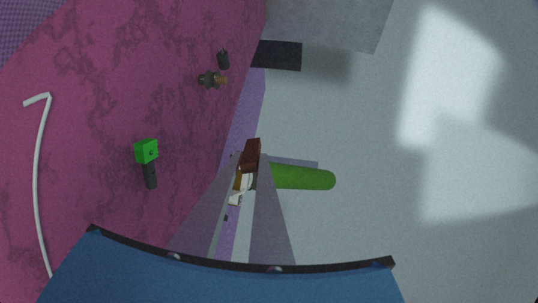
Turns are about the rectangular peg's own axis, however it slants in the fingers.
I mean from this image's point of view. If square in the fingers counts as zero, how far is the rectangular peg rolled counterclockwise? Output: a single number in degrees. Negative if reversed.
13

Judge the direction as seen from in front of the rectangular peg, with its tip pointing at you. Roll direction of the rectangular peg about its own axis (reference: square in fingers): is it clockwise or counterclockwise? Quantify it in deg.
Clockwise, 13 degrees
